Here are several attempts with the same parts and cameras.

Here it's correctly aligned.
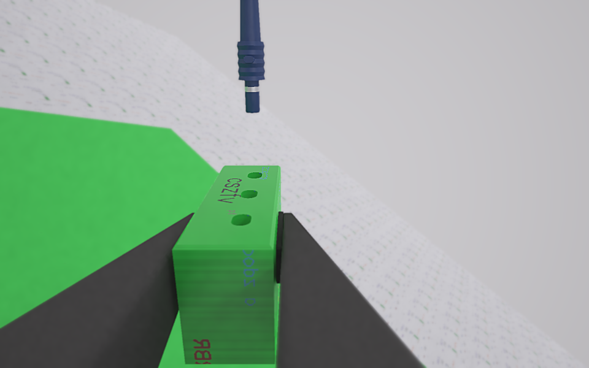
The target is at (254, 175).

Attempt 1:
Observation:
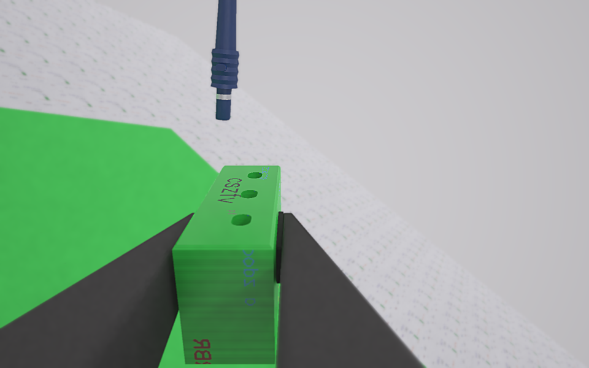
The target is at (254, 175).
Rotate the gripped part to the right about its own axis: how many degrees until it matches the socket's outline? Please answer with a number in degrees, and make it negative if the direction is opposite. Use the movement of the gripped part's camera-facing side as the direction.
1

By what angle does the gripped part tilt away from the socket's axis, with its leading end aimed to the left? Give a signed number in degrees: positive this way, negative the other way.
5

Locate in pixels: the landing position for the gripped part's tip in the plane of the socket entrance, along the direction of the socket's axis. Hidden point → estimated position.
(226, 175)

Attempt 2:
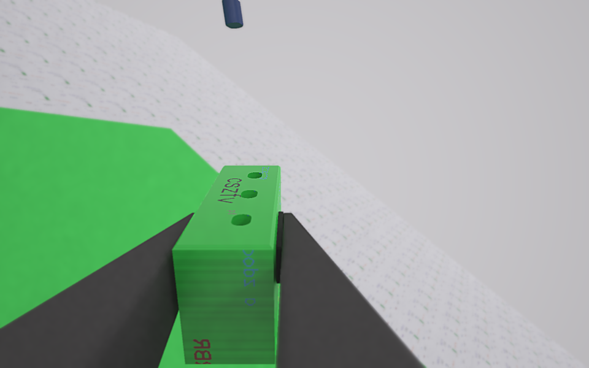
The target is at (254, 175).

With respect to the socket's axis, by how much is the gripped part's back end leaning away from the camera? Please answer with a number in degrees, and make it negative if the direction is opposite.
12

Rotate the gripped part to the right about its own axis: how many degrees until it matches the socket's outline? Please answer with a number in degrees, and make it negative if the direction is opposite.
14

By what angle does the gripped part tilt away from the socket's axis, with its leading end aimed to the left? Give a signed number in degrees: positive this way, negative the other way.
-6

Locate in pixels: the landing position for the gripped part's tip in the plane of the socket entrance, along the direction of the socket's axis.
(241, 179)

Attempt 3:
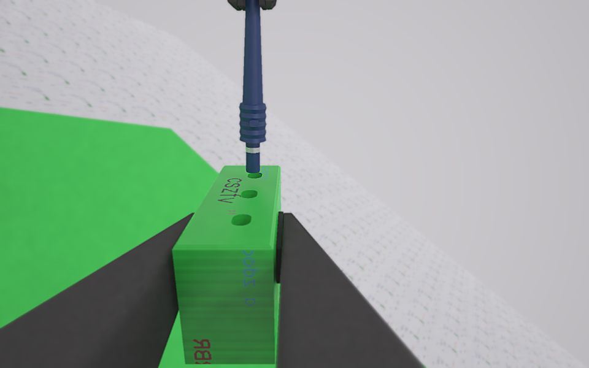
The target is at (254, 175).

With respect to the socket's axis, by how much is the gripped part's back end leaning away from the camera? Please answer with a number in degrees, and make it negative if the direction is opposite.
1

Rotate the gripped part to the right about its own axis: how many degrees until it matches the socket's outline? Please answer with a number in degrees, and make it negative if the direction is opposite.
-8

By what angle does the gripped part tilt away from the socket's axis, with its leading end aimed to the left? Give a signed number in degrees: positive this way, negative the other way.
2

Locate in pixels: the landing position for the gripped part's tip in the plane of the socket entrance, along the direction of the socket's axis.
(253, 181)

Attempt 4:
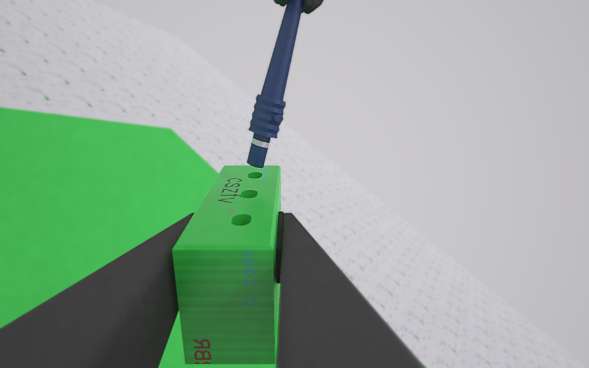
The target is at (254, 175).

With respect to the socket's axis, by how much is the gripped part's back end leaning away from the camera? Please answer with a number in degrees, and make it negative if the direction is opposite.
5

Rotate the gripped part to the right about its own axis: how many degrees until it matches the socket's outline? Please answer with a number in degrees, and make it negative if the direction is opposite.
-30

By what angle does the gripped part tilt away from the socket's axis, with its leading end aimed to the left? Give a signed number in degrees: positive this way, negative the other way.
15

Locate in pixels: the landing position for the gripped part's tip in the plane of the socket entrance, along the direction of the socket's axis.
(255, 184)

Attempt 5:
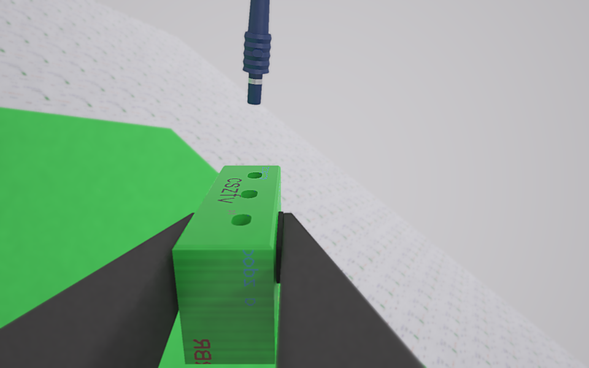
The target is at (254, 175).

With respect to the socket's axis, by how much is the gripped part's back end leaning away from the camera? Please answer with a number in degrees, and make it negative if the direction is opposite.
-7

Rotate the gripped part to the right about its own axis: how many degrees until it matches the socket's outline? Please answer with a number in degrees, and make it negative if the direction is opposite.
-6

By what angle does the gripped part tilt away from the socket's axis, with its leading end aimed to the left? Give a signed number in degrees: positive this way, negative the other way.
5

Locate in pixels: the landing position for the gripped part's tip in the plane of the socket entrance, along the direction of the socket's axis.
(256, 173)

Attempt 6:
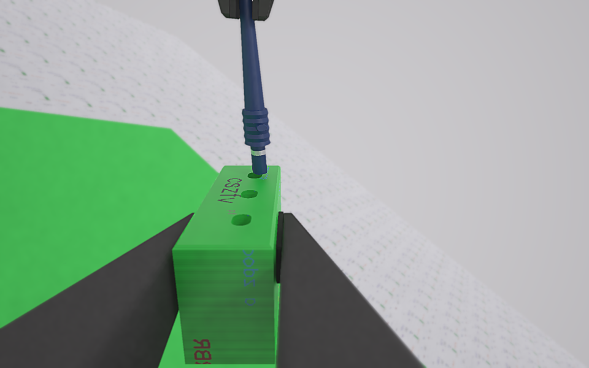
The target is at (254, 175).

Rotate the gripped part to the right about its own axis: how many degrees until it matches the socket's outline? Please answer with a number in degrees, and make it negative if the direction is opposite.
-20

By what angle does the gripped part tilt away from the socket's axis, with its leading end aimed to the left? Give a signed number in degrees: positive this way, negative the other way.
-3

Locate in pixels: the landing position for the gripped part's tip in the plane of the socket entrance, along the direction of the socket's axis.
(259, 175)

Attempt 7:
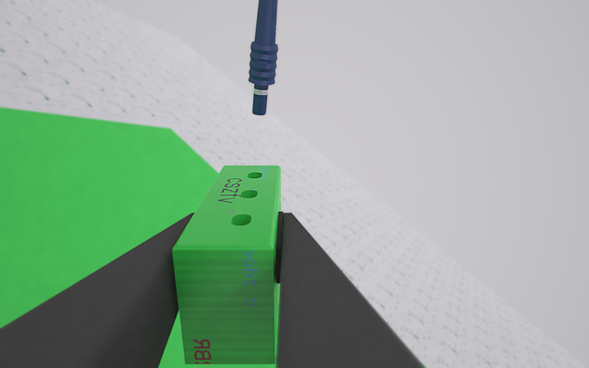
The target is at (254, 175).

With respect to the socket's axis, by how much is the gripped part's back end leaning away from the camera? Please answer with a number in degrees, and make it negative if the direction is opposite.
-8

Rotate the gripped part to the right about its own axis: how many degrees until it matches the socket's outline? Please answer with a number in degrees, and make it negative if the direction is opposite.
0

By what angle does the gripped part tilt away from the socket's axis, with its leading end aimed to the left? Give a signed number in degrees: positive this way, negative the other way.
6

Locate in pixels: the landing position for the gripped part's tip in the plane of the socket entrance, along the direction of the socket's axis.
(260, 175)
